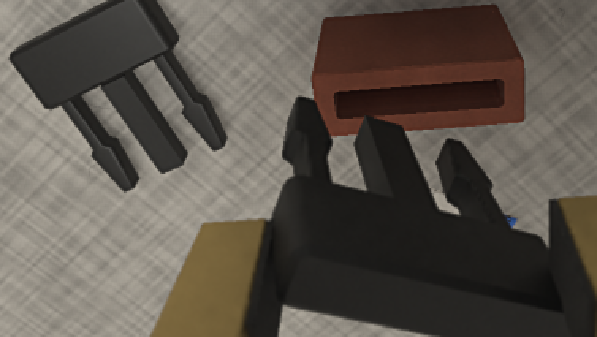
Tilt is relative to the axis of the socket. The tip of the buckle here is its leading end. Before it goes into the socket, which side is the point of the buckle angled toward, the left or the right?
It's angled toward the left.
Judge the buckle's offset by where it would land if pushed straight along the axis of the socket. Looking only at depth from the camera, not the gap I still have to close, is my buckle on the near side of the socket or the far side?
It's on the near side.
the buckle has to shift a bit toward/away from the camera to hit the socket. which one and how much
away, 6.5 mm
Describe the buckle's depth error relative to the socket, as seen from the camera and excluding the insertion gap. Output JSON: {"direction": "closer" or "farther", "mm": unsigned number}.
{"direction": "closer", "mm": 6.5}
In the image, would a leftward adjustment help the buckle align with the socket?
No
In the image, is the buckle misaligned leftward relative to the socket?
Yes
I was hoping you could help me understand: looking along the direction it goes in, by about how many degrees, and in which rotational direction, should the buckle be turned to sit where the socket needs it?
26° counterclockwise
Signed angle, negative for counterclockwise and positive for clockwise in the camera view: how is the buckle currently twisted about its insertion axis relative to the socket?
26°
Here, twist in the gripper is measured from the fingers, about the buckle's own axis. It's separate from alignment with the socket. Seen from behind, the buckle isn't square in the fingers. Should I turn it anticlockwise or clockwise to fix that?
anticlockwise
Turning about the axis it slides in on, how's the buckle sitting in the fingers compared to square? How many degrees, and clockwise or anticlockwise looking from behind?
26 degrees clockwise
